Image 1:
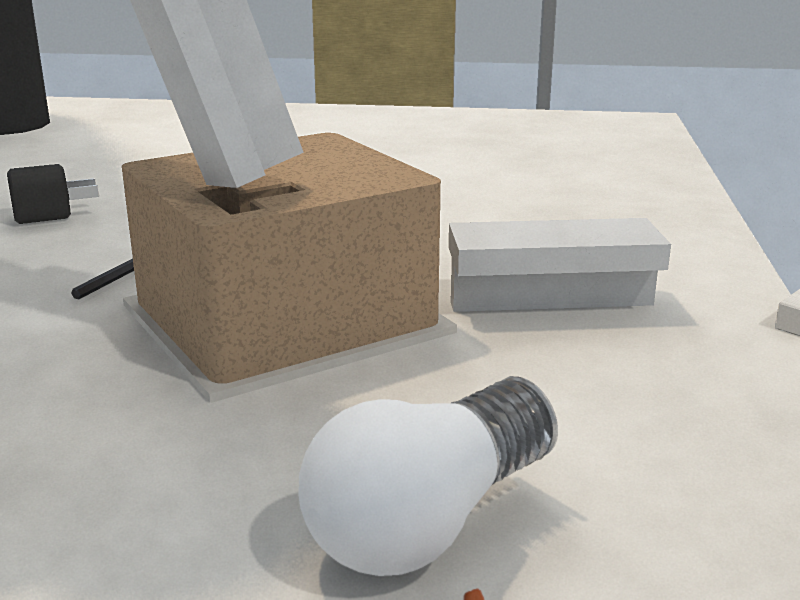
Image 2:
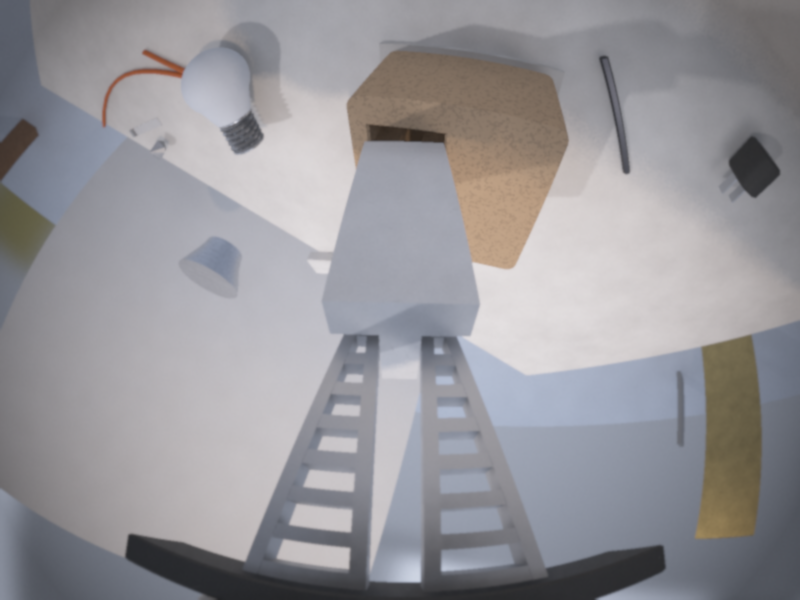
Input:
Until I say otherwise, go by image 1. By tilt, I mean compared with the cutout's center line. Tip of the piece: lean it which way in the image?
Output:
Left
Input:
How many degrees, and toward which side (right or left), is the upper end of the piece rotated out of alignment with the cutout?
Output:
18° to the left
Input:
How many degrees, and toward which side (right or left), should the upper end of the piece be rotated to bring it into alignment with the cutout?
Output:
18° to the right
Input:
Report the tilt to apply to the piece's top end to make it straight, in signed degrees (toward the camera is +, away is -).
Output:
+7°
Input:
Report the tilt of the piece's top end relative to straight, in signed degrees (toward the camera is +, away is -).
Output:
-7°
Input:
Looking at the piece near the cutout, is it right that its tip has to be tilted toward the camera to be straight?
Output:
No
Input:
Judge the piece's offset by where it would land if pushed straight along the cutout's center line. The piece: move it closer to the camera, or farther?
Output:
Closer
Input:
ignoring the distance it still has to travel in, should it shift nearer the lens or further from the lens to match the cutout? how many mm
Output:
nearer the lens, 1.9 mm
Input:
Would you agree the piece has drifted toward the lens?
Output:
No
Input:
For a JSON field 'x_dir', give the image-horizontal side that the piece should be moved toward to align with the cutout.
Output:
left
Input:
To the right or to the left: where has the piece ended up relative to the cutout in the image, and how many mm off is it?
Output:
To the right, 2.1 mm
